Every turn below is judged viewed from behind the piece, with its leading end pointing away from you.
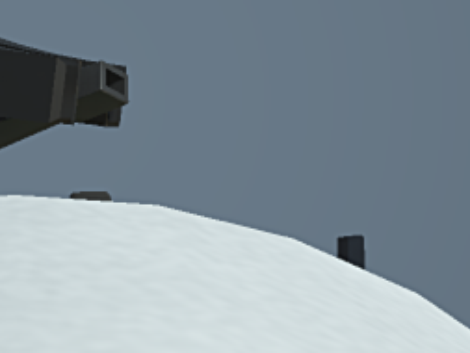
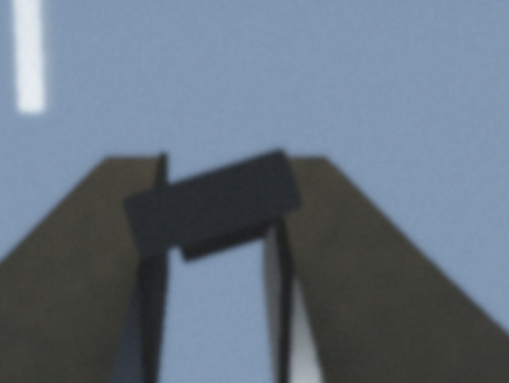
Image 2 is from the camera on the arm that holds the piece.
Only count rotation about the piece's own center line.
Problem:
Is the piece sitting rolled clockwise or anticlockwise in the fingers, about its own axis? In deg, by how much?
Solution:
anticlockwise, 18°
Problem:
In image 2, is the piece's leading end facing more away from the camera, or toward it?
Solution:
away
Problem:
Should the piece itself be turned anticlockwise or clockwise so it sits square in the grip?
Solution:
clockwise
